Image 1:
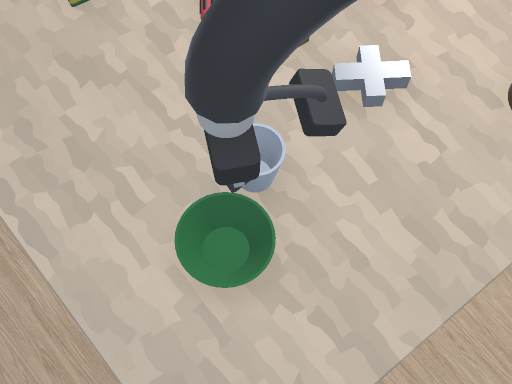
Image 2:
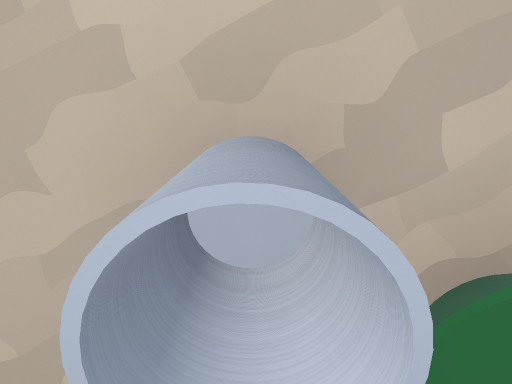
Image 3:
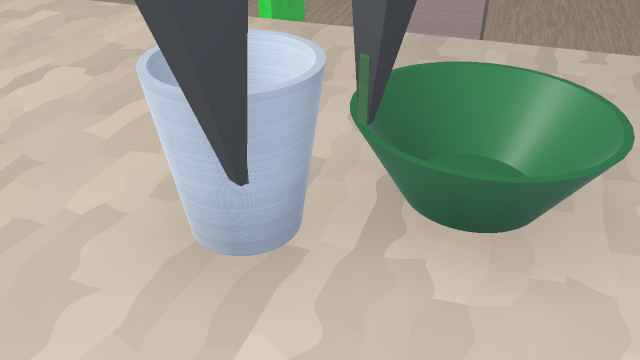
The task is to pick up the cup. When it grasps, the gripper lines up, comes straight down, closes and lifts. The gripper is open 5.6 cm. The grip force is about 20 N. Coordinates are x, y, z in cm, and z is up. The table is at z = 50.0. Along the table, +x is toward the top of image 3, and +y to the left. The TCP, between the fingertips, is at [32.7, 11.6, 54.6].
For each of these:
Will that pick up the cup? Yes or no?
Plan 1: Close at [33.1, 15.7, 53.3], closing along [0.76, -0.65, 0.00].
Yes
